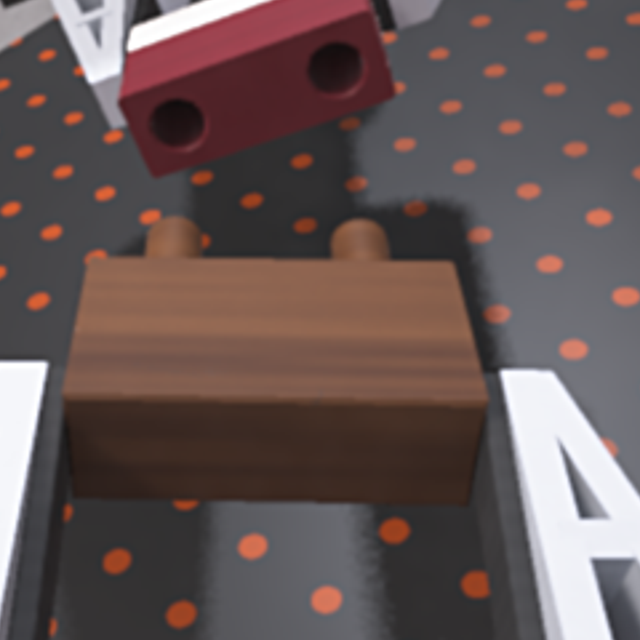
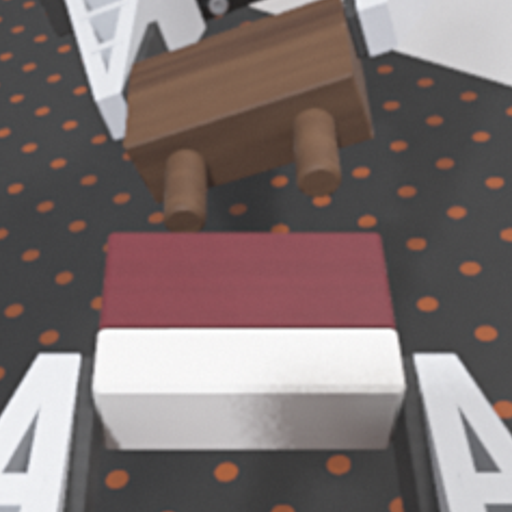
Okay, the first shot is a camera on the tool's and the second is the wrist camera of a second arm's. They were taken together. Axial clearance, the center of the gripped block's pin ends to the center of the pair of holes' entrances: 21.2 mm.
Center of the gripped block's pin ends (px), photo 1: (266, 239)
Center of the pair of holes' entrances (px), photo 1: (256, 98)
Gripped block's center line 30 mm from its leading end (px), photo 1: (271, 402)
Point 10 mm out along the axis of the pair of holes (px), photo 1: (256, 134)
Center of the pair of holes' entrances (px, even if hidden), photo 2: (243, 268)
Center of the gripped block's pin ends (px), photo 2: (250, 203)
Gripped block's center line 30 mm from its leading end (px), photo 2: (246, 84)
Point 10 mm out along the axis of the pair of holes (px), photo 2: (242, 215)
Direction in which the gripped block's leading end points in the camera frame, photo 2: [0.00, 0.77, -0.64]
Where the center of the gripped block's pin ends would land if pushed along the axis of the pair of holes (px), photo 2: (254, 309)
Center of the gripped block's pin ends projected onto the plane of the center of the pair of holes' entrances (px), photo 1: (264, 154)
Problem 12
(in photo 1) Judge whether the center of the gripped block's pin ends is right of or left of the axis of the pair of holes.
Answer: Right
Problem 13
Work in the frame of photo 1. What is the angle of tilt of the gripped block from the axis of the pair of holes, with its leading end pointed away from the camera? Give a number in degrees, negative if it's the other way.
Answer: 0
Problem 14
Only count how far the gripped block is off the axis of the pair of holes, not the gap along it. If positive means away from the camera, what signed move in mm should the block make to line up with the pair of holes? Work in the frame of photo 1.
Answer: -8.1 mm
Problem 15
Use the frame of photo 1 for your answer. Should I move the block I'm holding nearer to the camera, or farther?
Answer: I should move it nearer.
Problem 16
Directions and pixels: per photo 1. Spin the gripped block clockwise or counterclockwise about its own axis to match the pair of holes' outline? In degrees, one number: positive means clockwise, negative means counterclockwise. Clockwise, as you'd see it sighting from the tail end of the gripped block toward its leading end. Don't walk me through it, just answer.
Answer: -21
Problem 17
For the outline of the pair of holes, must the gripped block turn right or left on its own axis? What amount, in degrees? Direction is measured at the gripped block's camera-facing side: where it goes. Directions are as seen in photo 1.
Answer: Left, 21°
